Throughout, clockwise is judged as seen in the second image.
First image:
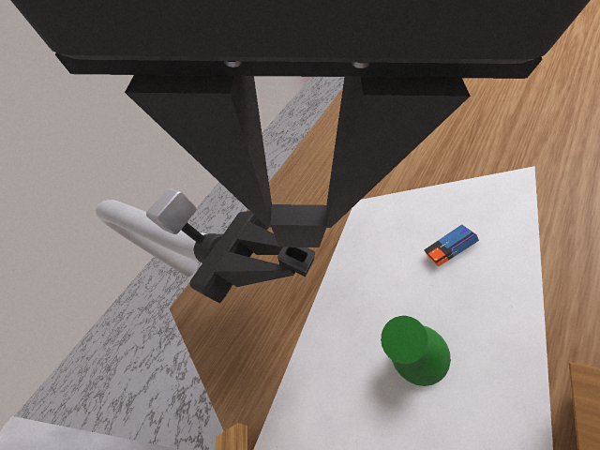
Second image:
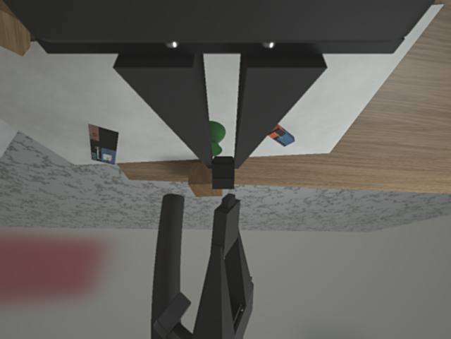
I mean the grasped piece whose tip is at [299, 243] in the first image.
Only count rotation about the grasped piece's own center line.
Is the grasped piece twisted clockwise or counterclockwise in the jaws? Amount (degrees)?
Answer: 0°
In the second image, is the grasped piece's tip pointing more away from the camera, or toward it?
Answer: Toward
